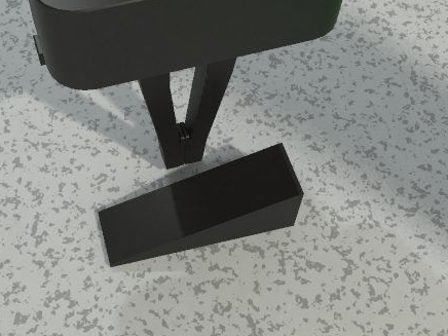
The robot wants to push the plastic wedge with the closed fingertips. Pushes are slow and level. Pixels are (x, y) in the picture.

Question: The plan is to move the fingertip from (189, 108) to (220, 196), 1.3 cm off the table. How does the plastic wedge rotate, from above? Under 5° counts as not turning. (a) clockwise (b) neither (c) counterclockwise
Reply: b

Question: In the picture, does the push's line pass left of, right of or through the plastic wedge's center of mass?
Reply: Through it

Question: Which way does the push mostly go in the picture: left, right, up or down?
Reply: down
